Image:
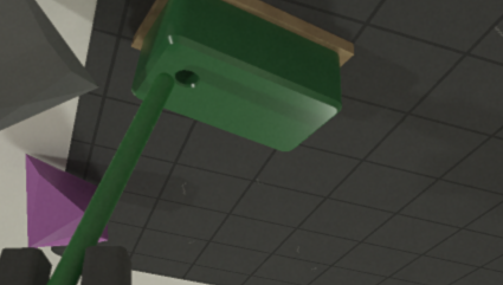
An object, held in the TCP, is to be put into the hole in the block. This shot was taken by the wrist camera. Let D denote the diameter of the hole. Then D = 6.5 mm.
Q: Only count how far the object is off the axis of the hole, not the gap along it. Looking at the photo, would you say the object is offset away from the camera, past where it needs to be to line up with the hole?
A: No
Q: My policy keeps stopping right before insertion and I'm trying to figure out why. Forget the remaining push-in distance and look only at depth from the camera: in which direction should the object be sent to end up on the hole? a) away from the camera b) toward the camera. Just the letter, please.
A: a
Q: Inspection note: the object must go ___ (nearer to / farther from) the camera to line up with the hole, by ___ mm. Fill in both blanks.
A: Farther from, 5.6 mm
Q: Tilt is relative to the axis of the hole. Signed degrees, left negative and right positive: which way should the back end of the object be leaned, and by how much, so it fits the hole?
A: +12°
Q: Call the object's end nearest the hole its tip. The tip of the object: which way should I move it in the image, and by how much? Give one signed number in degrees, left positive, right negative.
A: 12°
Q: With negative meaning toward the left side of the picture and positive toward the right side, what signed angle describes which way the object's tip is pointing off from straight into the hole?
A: +12°
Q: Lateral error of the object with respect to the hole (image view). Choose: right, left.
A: Left
